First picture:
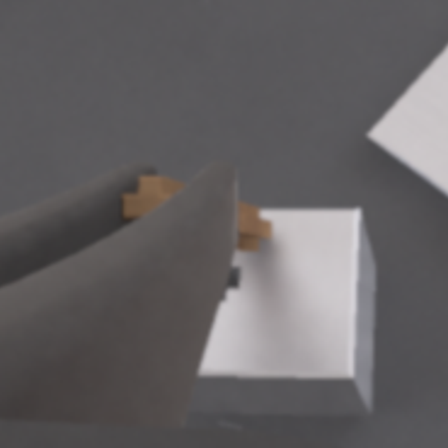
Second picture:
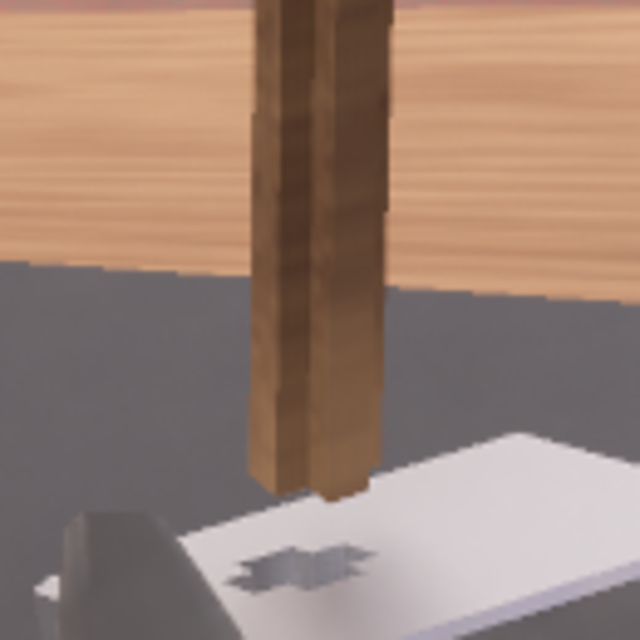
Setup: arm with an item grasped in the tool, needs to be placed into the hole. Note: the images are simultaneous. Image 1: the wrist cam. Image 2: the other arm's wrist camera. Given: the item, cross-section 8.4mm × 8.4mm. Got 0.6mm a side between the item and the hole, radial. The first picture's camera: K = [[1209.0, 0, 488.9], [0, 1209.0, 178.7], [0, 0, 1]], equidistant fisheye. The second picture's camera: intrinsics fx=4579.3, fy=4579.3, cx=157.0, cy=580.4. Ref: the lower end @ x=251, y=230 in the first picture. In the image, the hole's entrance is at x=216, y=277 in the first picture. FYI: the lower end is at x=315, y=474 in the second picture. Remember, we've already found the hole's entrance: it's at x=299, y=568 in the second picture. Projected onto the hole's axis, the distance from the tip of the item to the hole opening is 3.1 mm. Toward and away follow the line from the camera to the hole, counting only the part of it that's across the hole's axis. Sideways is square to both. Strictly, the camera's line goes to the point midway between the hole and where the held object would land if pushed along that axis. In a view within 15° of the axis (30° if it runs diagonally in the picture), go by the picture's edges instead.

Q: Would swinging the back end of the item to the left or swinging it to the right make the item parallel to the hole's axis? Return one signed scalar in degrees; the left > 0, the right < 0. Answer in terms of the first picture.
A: -10
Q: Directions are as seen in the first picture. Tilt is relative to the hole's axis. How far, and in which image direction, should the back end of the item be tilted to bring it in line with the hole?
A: 10° to the right
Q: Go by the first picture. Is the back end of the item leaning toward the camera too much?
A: Yes
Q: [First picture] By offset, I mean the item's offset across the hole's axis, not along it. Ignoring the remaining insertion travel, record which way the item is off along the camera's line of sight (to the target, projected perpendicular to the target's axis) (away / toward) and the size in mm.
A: Away, 3 mm
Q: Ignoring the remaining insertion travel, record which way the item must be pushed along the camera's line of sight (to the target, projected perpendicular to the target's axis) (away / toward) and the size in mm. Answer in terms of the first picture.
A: Toward, 3 mm
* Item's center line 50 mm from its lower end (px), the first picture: x=187, y=215
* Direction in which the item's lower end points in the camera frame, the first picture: [0.00, 0.09, 1.00]
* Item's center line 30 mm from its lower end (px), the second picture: x=322, y=75
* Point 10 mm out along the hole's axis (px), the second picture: x=277, y=423
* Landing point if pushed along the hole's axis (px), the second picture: x=321, y=518
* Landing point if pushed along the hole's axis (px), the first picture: x=254, y=235
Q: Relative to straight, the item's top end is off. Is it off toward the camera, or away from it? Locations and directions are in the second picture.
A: toward
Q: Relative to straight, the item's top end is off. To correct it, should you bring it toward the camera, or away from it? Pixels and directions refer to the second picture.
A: away
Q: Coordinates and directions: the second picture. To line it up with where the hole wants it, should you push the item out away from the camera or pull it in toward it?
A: Pull in
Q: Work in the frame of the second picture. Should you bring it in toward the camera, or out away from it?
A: In toward the camera
